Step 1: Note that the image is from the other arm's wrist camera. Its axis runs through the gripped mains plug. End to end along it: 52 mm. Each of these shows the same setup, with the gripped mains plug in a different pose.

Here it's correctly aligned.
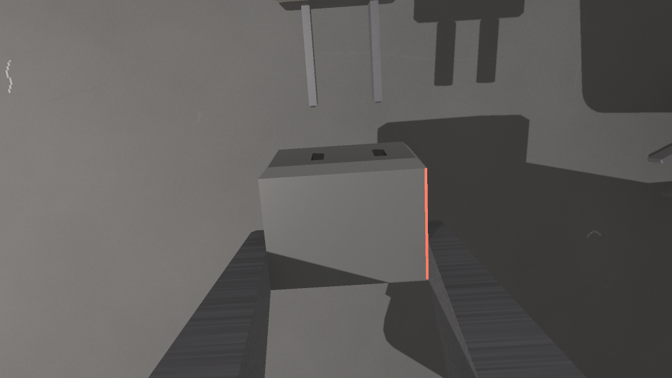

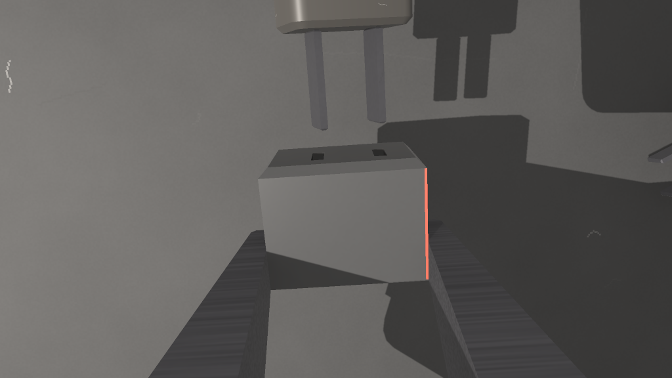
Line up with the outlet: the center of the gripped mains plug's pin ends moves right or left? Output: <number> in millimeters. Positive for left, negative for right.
0.4
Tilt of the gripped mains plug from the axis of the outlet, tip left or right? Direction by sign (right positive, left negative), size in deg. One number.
0
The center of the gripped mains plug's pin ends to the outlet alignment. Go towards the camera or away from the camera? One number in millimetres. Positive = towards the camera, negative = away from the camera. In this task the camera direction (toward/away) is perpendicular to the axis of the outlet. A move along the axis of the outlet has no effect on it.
2.3
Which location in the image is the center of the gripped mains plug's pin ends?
(348, 125)
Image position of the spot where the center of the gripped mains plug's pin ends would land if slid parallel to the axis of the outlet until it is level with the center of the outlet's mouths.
(350, 152)
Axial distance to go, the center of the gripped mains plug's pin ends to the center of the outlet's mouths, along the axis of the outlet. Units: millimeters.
5.7 mm

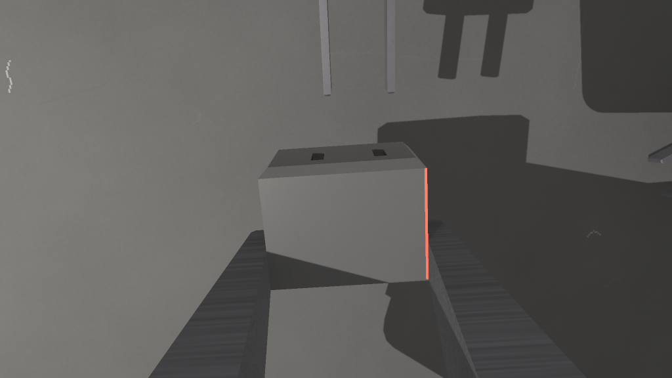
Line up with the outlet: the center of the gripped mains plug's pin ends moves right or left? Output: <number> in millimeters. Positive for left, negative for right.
2.8
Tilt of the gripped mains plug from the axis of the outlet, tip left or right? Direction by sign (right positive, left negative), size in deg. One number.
-1
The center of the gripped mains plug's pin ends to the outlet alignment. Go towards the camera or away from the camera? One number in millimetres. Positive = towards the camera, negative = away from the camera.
3.1
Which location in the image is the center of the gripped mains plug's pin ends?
(358, 92)
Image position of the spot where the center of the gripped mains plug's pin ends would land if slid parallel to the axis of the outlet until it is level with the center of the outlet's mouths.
(361, 150)
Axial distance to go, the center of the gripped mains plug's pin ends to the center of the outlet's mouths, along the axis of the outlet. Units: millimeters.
12.1 mm

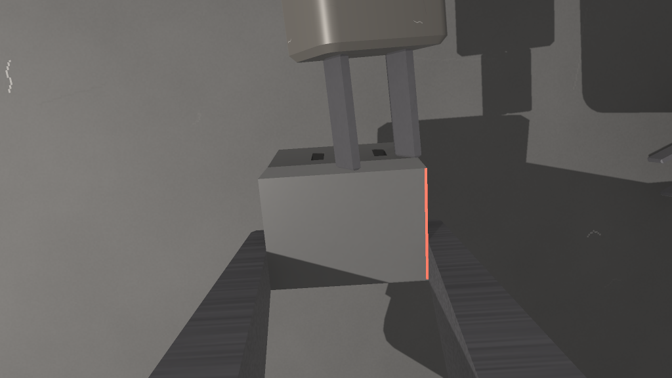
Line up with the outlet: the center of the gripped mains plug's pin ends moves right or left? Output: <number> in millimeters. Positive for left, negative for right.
5.8
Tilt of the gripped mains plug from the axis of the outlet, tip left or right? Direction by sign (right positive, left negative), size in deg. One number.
3
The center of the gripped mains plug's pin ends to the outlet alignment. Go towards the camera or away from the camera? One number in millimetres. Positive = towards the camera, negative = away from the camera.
-12.4
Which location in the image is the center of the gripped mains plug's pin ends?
(379, 162)
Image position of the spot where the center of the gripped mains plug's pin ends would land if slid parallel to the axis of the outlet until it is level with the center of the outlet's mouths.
(379, 166)
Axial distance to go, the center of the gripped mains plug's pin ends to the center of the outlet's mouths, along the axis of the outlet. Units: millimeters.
0.7 mm

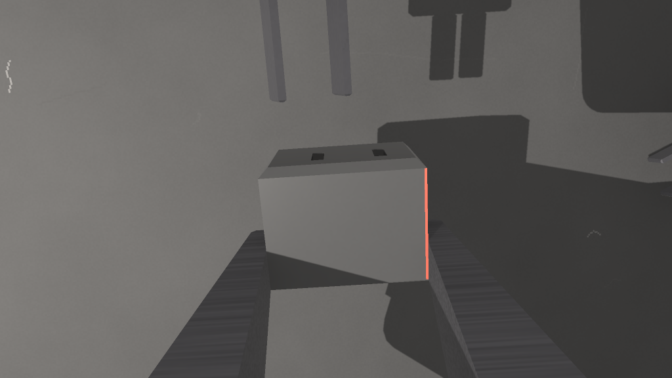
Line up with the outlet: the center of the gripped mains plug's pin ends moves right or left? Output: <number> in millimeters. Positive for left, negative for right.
-6.6
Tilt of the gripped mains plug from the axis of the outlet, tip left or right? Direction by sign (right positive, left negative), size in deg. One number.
0
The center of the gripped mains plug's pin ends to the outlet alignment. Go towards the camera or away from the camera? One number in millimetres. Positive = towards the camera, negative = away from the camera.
-5.7
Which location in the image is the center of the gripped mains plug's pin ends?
(310, 98)
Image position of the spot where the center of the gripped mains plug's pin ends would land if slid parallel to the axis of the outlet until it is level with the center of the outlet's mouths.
(315, 162)
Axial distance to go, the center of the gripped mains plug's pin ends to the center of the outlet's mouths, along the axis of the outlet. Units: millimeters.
12.3 mm
